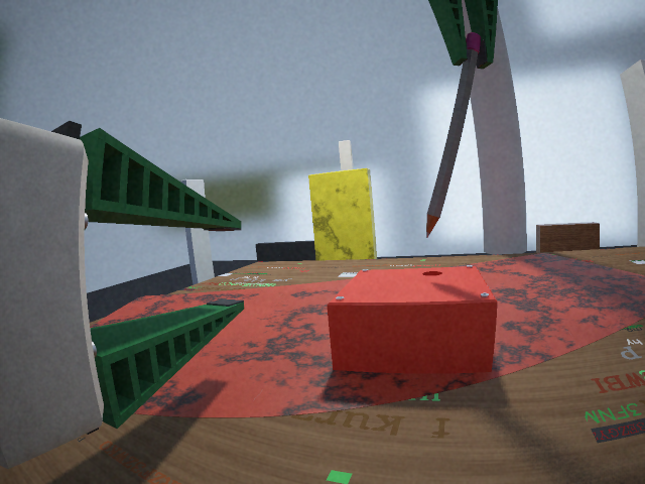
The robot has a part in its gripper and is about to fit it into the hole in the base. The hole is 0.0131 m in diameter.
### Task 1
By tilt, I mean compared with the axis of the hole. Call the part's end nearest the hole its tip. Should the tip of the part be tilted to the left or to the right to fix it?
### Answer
The tip should be tilted to the right.

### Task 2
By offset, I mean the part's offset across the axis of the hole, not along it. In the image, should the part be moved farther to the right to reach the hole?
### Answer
Yes

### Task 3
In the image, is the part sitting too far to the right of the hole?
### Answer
No
